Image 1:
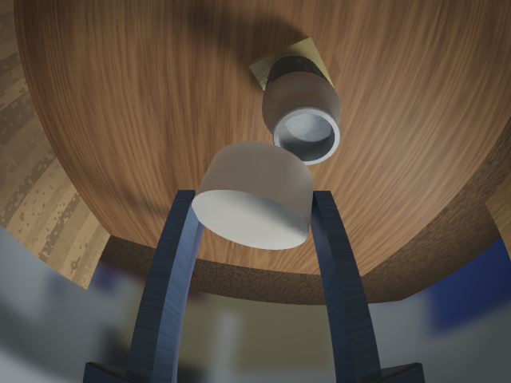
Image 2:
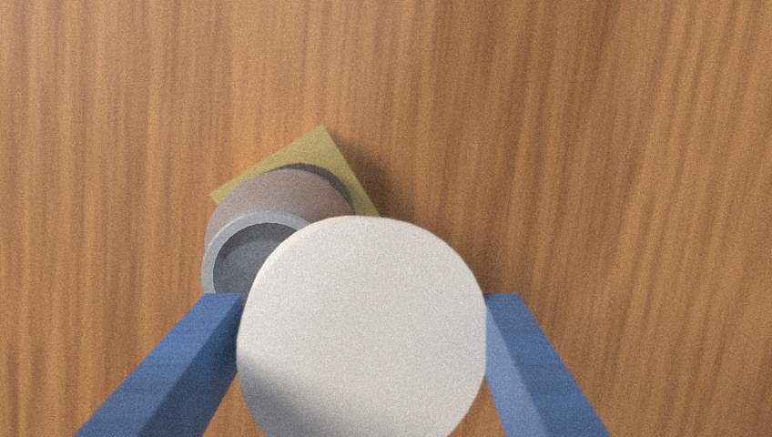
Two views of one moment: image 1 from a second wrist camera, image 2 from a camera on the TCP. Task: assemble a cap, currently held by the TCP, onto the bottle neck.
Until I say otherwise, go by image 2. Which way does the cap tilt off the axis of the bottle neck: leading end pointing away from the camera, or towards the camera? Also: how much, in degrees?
Away, 9°
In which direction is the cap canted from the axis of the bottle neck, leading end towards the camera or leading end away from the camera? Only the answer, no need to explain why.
Away
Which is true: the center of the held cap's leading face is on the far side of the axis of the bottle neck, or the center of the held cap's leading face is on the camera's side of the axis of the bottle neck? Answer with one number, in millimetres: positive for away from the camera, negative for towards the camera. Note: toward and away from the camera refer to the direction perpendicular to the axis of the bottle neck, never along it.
-6.1
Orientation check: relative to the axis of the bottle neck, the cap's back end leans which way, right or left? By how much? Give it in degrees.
Right, 6°
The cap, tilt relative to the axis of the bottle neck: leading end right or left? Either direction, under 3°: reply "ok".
Left
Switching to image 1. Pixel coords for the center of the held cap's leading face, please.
(261, 181)
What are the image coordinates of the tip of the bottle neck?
(307, 139)
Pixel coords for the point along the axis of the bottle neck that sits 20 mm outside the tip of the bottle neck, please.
(310, 161)
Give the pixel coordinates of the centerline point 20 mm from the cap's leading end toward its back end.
(249, 222)
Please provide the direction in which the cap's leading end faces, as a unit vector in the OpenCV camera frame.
[0.24, -0.80, 0.56]
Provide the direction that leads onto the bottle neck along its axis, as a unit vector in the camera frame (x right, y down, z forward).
[0.11, -0.73, 0.67]
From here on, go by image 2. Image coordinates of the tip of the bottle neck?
(269, 276)
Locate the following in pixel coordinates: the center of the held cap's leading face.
(351, 316)
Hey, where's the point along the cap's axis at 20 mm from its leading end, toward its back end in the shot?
(369, 343)
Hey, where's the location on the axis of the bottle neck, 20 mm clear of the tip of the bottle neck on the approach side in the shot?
(257, 299)
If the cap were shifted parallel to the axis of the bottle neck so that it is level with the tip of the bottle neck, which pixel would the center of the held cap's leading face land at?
(347, 272)
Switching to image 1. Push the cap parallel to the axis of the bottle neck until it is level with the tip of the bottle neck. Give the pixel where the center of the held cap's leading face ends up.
(266, 136)
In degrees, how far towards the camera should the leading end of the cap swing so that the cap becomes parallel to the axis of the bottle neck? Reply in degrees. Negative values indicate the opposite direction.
-7
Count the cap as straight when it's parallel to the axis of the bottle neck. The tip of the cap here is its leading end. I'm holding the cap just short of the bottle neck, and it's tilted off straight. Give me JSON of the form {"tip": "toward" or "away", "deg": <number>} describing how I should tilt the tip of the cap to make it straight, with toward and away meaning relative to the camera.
{"tip": "away", "deg": 7}
